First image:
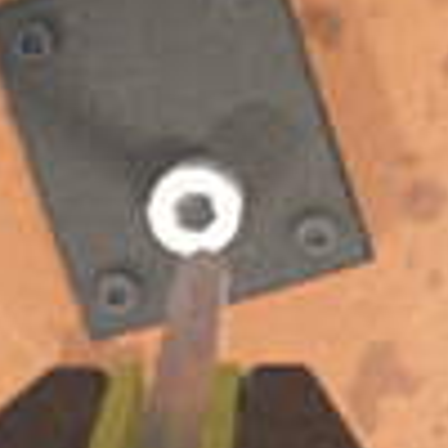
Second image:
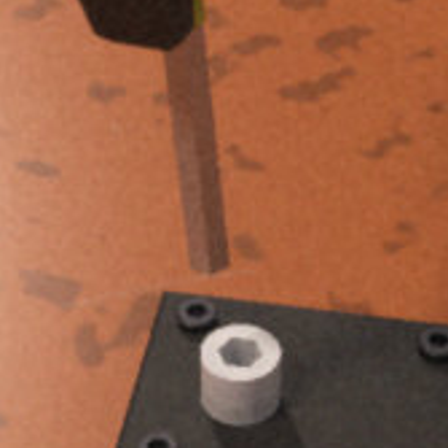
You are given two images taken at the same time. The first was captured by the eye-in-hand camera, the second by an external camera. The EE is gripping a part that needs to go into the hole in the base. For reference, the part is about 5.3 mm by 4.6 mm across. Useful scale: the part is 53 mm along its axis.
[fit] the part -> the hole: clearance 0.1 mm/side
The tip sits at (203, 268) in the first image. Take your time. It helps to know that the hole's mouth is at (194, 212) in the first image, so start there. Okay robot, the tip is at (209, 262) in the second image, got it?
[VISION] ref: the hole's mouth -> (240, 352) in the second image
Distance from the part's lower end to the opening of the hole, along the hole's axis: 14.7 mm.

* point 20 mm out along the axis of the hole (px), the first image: (176, 253)
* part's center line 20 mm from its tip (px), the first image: (192, 341)
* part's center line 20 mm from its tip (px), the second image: (193, 123)
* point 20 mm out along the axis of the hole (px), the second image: (239, 223)
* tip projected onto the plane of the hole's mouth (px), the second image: (211, 355)
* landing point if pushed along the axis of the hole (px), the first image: (214, 236)
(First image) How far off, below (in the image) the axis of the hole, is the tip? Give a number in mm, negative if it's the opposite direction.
+2.8
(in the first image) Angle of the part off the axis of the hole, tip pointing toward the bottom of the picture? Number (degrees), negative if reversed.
-4
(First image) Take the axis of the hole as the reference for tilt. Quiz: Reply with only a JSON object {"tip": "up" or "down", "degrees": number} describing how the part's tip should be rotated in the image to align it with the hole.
{"tip": "down", "degrees": 4}
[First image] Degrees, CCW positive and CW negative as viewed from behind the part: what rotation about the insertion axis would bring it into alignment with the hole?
16°
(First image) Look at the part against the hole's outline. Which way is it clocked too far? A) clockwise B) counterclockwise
A
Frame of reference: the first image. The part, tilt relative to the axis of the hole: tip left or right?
left
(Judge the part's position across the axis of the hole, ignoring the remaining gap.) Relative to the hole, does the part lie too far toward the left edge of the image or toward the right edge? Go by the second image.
It lies too far toward the left edge.
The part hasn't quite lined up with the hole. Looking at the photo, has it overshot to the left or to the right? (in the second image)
It has overshot to the left.
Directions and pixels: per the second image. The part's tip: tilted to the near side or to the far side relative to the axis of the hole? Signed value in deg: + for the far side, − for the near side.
-1
